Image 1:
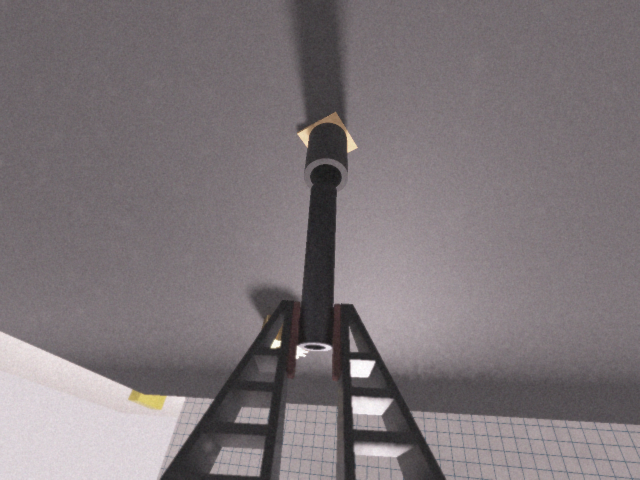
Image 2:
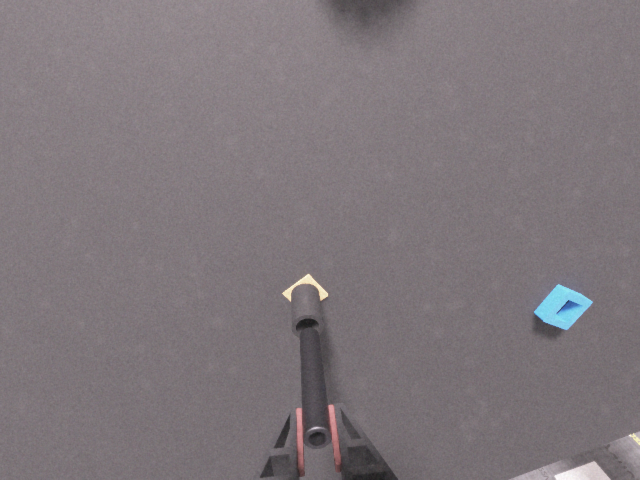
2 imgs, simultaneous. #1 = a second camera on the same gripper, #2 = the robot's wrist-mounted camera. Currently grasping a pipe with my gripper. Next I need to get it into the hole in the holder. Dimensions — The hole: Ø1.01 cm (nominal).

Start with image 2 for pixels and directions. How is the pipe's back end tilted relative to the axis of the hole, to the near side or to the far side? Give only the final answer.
Near side
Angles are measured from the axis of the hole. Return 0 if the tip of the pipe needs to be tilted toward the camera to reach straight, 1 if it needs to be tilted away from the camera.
0
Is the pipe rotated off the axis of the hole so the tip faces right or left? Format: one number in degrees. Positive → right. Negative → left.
0.0
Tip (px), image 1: x=323, y=190
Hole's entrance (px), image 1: x=325, y=177
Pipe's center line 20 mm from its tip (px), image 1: x=320, y=246
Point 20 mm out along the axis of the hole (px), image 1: x=323, y=221
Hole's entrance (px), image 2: x=307, y=327
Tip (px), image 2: x=309, y=335
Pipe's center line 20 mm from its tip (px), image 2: x=312, y=370
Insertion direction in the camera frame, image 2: [-0.09, -0.49, 0.87]
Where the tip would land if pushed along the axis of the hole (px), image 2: x=308, y=326
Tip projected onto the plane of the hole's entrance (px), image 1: x=324, y=179
